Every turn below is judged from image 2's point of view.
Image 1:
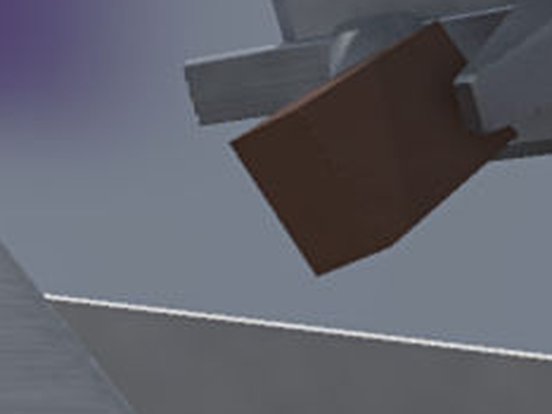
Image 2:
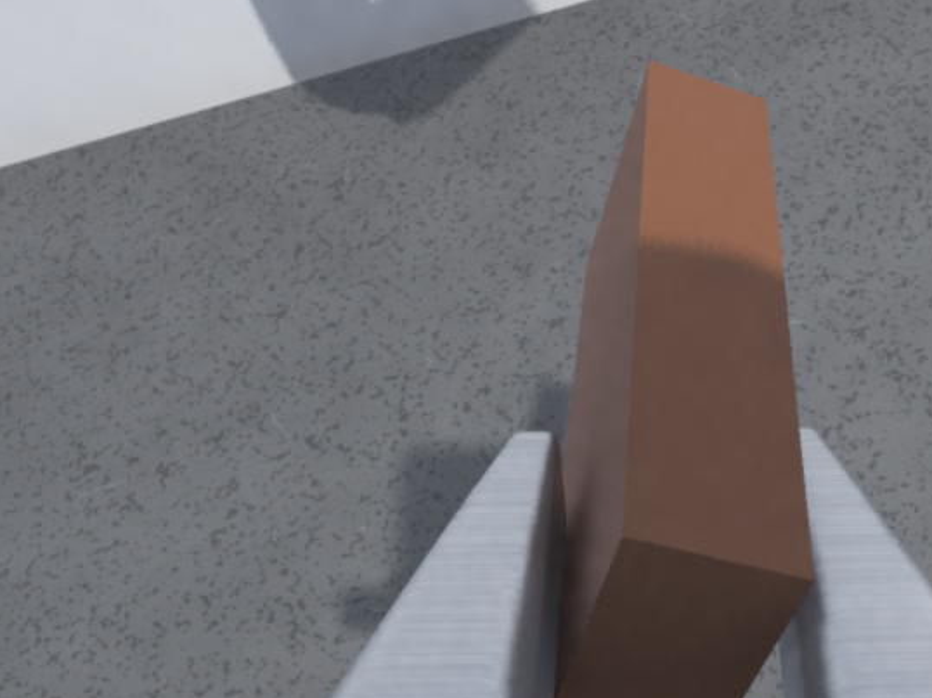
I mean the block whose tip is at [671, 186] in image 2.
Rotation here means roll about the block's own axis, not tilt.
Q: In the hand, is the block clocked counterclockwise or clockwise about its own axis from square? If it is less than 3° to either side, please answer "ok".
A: clockwise
